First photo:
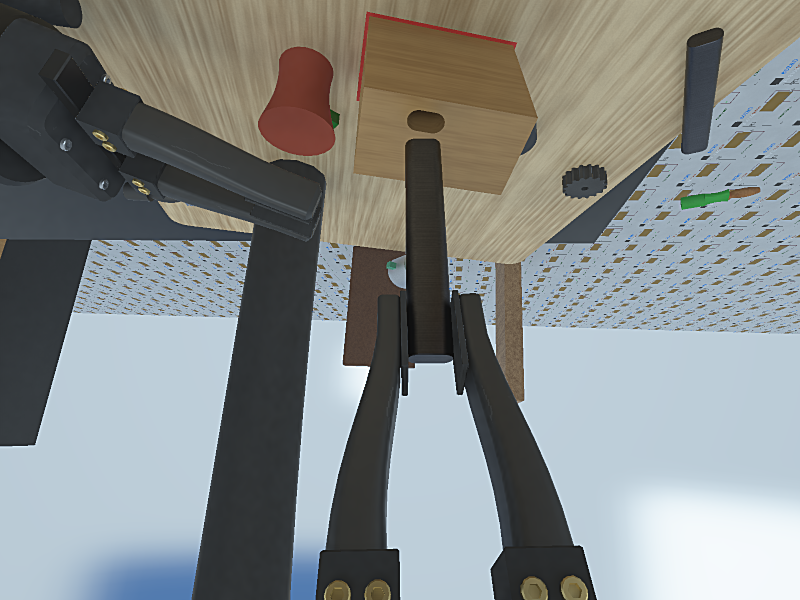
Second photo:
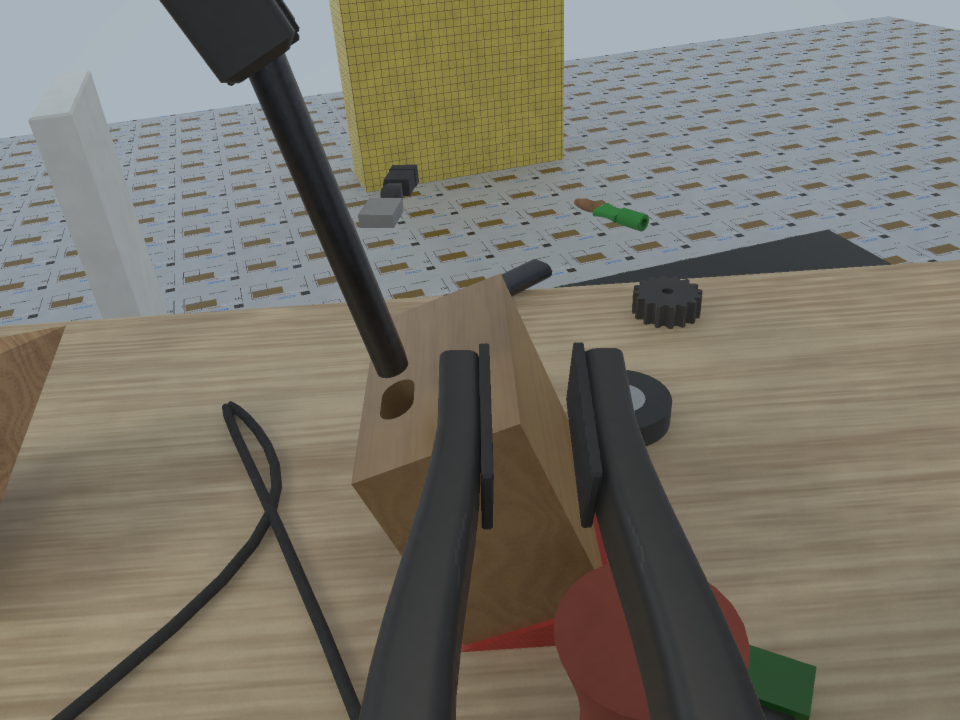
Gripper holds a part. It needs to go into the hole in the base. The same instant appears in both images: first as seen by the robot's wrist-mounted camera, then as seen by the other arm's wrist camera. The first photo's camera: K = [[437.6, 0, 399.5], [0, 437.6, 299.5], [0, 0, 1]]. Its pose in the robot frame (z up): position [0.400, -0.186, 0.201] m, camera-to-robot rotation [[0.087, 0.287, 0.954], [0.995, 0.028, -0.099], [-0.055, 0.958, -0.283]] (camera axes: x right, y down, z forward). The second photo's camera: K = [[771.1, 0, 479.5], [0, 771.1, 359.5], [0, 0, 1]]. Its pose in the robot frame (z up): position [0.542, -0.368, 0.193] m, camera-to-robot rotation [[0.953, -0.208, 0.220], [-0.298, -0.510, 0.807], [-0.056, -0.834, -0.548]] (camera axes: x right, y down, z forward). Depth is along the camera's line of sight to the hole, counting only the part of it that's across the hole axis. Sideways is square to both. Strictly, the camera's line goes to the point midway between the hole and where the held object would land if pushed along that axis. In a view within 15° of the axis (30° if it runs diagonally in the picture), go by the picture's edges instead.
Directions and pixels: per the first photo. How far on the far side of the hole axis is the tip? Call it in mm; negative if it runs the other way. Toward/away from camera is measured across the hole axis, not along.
4
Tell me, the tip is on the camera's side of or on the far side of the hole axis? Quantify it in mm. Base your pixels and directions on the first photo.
far side, 4 mm
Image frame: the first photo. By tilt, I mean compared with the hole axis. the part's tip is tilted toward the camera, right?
yes
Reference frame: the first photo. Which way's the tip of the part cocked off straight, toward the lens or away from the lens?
Toward
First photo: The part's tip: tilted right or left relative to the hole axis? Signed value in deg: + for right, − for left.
1
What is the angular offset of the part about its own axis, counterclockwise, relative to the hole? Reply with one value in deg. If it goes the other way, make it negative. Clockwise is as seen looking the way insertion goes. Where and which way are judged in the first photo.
11
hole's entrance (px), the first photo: (425, 122)
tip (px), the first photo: (422, 145)
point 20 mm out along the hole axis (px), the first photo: (427, 149)
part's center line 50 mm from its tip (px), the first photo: (426, 237)
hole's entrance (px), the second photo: (397, 398)
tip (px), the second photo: (391, 362)
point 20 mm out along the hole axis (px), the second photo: (363, 342)
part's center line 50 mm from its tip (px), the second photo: (318, 187)
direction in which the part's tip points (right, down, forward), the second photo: [0.28, 0.81, 0.52]
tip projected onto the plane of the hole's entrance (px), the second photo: (411, 395)
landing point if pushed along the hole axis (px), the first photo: (421, 130)
